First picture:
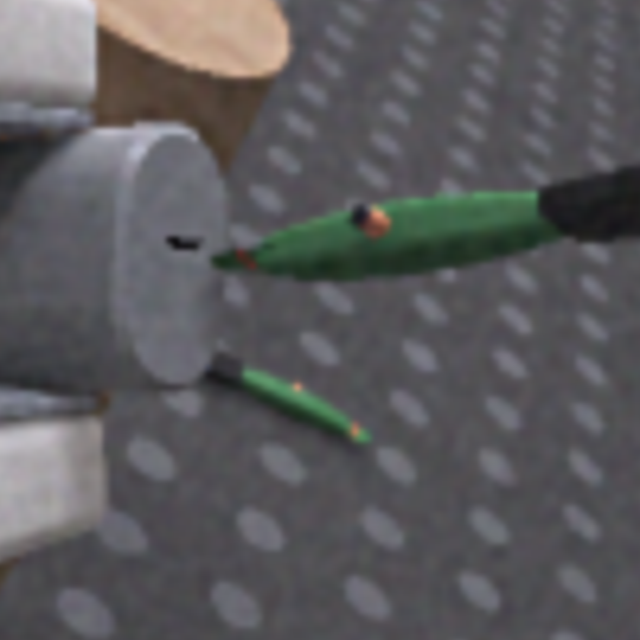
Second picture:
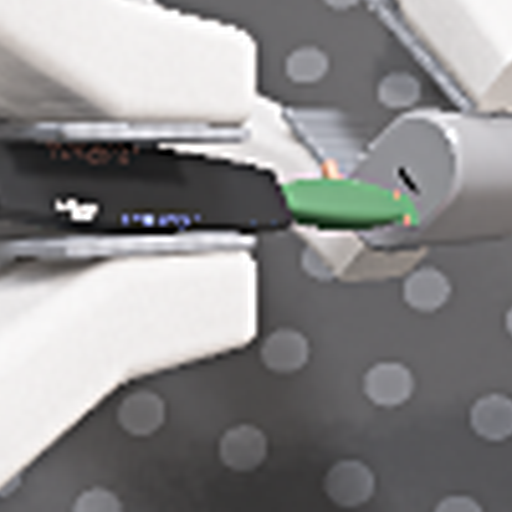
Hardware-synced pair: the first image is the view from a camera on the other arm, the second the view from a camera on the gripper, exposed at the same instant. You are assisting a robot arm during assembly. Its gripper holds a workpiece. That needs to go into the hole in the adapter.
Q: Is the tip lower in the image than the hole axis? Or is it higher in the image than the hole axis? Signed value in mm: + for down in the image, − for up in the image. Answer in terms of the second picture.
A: 4
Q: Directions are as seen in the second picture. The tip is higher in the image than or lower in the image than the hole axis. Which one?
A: lower
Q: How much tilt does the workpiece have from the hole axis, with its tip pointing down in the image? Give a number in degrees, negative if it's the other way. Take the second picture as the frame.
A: 4
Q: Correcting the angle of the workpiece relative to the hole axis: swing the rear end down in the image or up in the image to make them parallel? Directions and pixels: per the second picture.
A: down
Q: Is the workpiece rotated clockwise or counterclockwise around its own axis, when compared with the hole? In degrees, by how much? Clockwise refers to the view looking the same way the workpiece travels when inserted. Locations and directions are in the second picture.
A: Can't tell exactly from this view: somewhere between 34° clockwise and 1° clockwise. I'd look again from closer, or from another side.
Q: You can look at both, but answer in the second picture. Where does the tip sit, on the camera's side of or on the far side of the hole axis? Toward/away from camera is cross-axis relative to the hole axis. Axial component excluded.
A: camera's side
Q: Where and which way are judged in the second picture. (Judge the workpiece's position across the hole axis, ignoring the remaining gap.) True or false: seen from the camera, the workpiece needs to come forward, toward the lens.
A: False
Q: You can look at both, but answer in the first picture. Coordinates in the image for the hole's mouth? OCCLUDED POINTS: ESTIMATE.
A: [184, 244]
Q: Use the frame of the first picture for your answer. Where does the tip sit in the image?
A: [216, 267]
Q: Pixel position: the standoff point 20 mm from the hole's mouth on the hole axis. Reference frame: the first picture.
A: [405, 239]
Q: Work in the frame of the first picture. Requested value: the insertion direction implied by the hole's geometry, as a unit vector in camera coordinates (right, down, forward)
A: [-0.85, 0.00, 0.52]
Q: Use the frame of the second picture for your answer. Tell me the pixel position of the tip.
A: [414, 210]
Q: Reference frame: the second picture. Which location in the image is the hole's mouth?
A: [407, 180]
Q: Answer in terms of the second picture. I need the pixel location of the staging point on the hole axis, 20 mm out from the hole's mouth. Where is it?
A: [311, 184]
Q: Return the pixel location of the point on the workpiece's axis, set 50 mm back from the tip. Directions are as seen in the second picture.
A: [166, 192]
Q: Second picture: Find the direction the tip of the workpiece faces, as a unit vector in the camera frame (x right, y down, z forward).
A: [0.48, 0.02, 0.88]
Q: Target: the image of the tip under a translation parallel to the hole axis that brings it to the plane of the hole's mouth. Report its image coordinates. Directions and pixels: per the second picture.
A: [416, 210]
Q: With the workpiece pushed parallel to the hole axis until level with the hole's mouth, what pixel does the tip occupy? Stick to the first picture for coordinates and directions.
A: [213, 267]
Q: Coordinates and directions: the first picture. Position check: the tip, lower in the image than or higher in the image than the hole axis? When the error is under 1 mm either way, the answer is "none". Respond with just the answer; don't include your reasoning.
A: lower
